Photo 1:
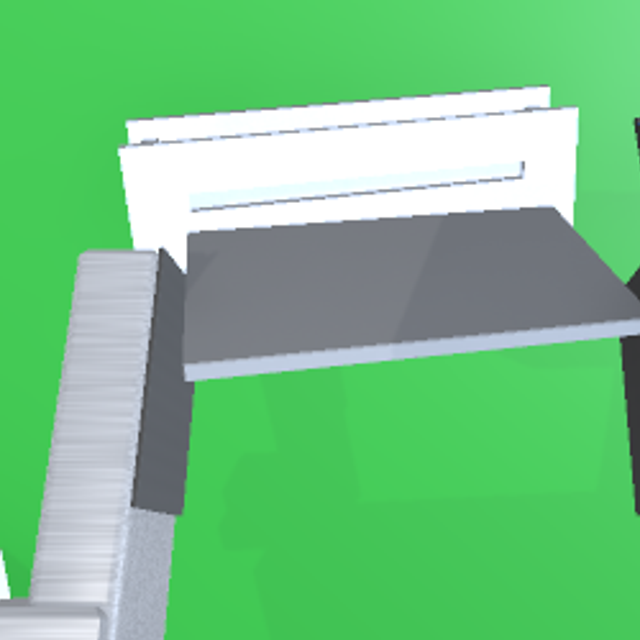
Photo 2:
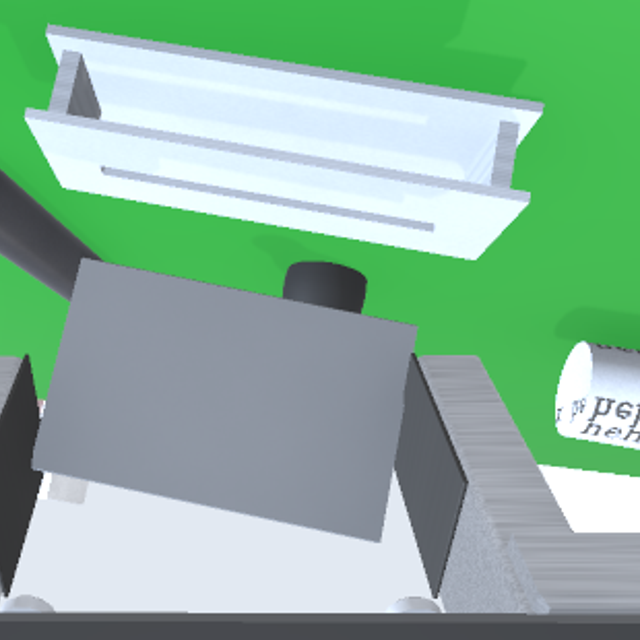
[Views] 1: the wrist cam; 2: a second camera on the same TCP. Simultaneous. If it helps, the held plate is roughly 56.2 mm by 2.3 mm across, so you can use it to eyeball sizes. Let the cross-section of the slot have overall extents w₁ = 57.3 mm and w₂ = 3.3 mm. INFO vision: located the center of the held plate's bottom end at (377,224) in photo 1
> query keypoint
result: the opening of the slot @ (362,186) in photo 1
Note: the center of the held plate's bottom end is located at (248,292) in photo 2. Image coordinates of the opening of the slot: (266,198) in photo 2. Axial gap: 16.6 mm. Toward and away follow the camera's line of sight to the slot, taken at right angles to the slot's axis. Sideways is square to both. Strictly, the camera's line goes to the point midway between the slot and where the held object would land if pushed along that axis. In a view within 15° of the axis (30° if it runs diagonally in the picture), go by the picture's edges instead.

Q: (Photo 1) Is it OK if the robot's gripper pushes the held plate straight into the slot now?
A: No. Twist the held plate 2° anticlockwise, as seen from its tail end. Then guide it straight in.
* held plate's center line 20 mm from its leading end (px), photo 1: (404,285)
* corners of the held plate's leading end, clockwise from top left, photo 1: (188,231), (551,205), (550,218), (189,245)
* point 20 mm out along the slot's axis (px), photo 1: (382,234)
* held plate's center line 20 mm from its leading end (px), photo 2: (223,409)
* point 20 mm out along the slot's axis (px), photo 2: (243,312)
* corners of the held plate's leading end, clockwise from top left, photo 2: (82,256), (417,325), (413,328), (85,261)
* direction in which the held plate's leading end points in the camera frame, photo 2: [0.21, -0.97, 0.15]
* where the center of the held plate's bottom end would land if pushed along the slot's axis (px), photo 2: (267,199)
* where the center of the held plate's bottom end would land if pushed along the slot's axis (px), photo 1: (361,185)
